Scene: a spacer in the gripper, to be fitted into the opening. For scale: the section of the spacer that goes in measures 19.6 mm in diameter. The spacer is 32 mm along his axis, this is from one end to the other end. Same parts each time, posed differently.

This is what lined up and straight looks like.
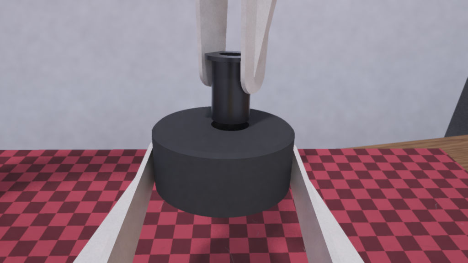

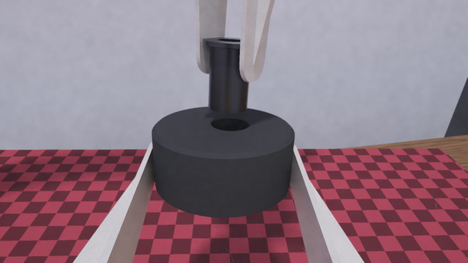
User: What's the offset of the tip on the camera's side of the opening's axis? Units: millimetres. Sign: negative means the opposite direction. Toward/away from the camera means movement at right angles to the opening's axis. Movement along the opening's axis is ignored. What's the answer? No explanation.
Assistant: 2.5
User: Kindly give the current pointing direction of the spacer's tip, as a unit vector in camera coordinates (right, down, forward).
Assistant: [-0.06, 0.92, 0.38]
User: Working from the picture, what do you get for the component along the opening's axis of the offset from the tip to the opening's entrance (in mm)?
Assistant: 10.0

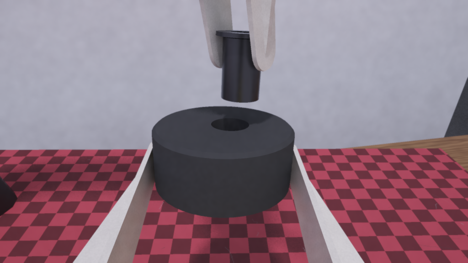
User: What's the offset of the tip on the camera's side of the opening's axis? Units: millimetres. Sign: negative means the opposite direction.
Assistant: -3.4
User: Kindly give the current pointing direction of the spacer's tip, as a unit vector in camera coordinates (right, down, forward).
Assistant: [-0.05, 0.93, 0.36]
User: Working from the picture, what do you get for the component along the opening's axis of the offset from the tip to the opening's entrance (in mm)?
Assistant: 13.6

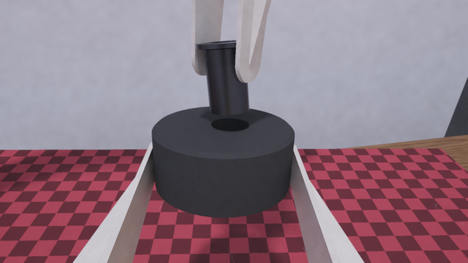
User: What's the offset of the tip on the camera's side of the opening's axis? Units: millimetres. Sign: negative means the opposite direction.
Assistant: 5.4
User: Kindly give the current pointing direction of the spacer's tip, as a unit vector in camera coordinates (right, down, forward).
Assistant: [0.08, 0.94, 0.32]
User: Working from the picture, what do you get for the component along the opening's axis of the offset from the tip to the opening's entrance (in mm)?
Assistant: 9.6

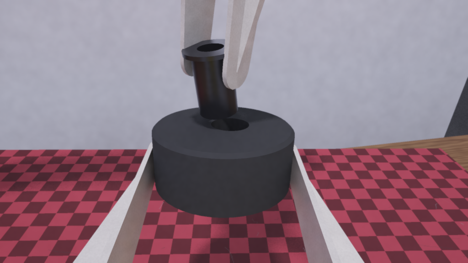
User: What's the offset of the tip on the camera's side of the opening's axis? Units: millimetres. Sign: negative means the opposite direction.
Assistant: 1.0
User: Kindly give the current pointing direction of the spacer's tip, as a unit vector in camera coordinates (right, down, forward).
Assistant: [0.09, 0.85, 0.52]
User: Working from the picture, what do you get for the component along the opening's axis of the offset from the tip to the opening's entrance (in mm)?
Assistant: 7.8

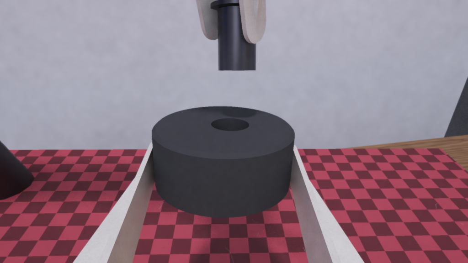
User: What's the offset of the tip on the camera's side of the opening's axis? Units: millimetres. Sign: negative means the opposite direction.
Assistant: -9.1
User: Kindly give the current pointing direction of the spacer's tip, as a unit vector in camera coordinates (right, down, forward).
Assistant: [0.00, 0.98, 0.18]
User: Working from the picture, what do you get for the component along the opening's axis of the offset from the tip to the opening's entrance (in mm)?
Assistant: 26.4
